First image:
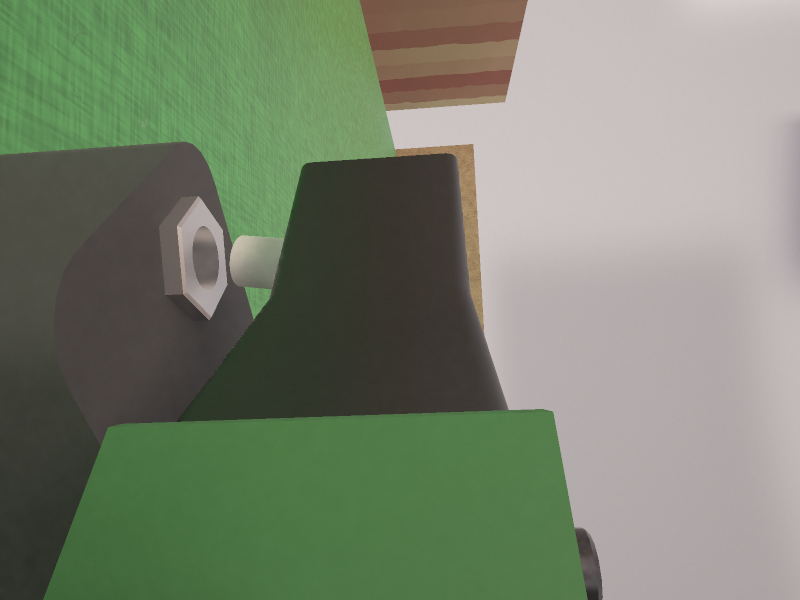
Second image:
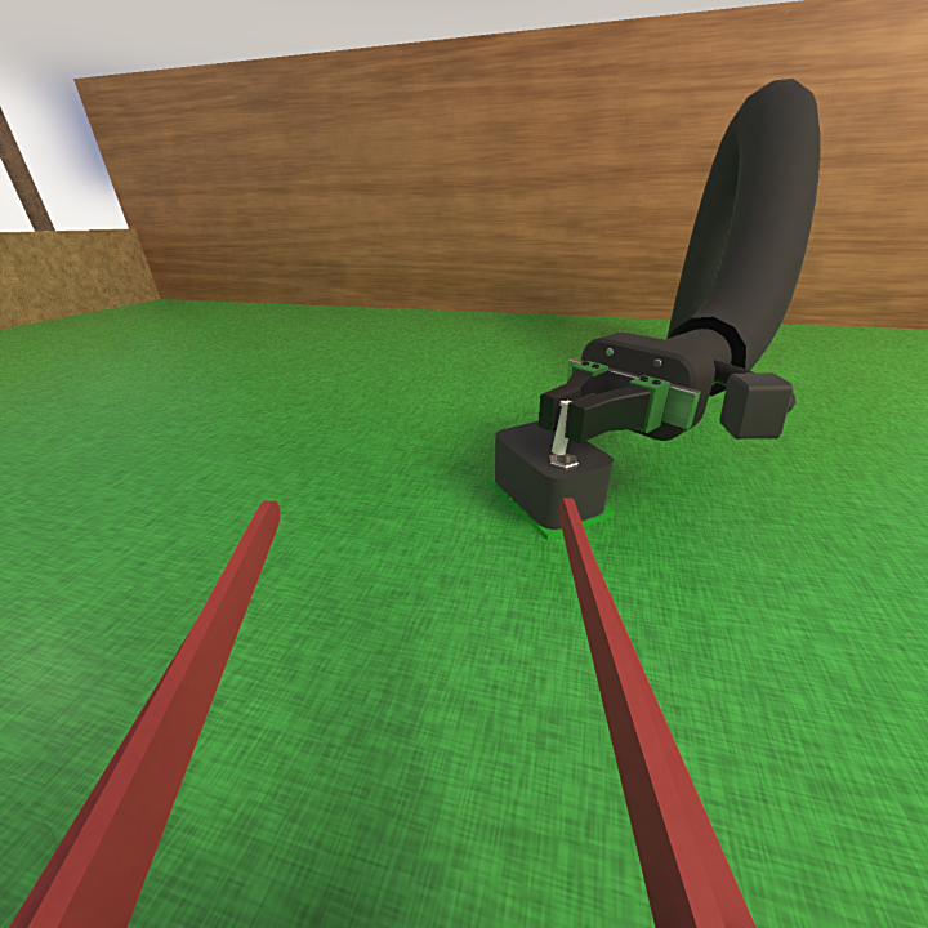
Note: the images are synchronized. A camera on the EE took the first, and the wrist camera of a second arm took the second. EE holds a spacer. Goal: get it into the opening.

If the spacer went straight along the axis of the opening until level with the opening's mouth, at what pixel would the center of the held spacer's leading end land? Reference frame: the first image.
(215, 262)

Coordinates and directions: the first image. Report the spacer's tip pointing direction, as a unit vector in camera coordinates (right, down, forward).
[-0.97, -0.09, 0.20]

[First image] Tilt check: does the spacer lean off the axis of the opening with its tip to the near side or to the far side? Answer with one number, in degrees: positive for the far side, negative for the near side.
+8

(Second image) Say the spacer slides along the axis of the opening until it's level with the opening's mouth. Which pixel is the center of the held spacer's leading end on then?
(557, 458)

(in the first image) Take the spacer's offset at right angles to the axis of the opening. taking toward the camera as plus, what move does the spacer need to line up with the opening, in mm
+3.5 mm

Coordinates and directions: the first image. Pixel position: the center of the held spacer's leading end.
(242, 261)

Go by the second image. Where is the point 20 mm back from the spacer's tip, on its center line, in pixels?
(565, 420)

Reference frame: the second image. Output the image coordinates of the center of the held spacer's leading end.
(558, 452)

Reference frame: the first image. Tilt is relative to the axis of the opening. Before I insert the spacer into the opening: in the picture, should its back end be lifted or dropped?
Lifted

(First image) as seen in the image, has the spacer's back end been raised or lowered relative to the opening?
it's been lowered.

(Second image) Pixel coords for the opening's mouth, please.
(563, 459)

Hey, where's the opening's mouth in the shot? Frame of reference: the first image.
(206, 258)

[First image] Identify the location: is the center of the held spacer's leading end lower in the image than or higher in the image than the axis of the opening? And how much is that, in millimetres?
Lower, 0.7 mm

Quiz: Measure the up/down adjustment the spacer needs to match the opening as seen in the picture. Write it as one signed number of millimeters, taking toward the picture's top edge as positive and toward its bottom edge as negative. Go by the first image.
+0.7 mm

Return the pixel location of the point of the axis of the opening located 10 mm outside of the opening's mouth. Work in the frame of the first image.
(271, 254)

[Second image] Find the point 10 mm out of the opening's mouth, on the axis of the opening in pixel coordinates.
(565, 444)

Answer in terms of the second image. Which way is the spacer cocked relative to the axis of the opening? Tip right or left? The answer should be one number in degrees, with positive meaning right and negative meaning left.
-7

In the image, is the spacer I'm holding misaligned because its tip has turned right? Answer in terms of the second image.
No

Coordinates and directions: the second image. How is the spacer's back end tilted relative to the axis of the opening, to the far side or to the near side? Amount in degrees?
Far side, 9 degrees

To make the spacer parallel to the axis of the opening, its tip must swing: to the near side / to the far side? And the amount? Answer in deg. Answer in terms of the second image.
Far side, 9 degrees

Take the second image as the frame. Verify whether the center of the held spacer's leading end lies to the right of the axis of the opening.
No
